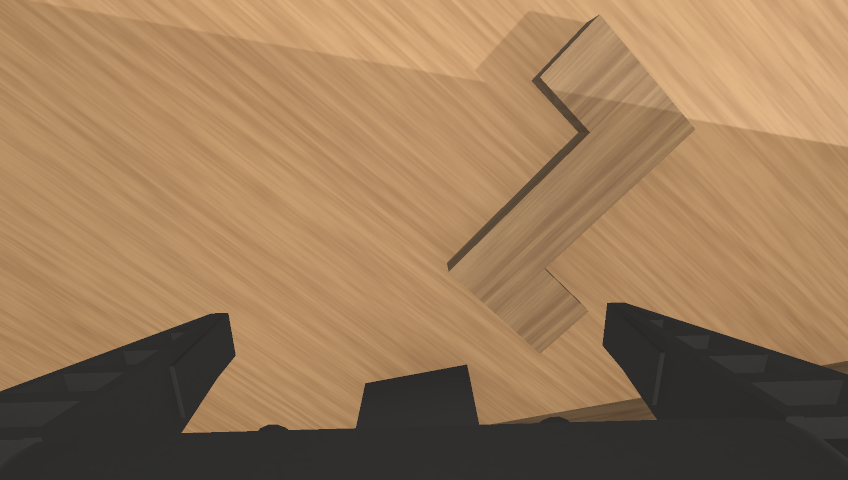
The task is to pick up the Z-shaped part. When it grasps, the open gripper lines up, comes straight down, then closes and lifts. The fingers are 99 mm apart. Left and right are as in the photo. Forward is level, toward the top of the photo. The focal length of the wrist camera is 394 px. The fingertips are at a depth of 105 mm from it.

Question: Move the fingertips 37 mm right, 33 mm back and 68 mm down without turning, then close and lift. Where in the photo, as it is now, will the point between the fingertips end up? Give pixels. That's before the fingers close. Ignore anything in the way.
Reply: (501, 321)

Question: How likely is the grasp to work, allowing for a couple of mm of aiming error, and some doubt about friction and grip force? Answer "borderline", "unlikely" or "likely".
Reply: borderline

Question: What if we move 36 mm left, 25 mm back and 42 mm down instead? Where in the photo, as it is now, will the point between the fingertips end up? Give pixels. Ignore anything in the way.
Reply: (326, 334)

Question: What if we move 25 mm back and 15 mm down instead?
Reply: (419, 376)
